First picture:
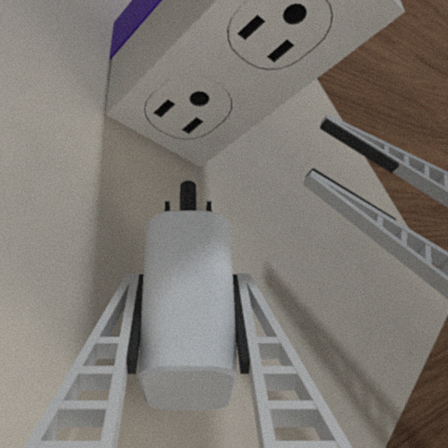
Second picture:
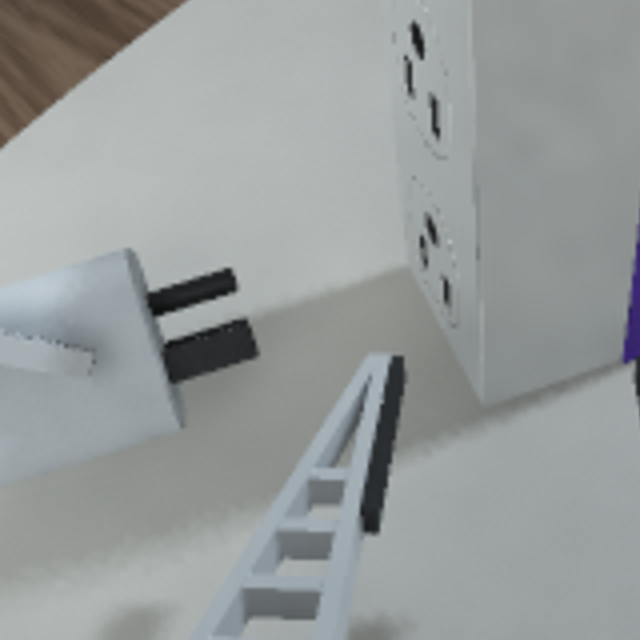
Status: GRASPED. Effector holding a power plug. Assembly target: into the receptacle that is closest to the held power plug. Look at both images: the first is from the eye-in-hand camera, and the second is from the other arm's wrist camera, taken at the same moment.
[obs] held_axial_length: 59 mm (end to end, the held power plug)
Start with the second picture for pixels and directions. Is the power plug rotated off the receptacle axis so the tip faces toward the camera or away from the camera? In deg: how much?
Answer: 0.0 deg
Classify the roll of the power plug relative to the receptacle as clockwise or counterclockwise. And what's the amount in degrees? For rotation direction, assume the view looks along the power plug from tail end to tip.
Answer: counterclockwise, 40.0 deg
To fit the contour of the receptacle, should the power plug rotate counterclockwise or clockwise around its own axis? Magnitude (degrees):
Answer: clockwise, 40.0 deg
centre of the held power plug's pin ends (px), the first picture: (188, 196)
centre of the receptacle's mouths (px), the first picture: (188, 108)
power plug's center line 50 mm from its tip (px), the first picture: (188, 356)
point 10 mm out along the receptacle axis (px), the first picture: (188, 130)
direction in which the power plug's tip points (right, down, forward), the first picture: [0.00, -0.84, 0.54]
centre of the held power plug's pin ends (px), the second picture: (244, 309)
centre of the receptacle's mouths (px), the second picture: (433, 252)
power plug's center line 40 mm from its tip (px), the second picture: (43, 373)
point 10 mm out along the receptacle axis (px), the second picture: (384, 267)
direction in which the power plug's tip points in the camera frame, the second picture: [0.91, -0.29, 0.29]
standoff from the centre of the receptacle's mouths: 37.5 mm
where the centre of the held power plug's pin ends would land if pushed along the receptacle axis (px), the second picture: (433, 251)
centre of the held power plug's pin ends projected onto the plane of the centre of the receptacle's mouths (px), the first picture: (188, 108)
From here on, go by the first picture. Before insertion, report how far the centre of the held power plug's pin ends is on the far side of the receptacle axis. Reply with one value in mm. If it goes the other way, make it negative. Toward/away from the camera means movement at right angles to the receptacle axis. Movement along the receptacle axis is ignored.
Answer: -0.2
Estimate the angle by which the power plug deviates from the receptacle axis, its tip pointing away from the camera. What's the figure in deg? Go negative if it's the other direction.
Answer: 0.0
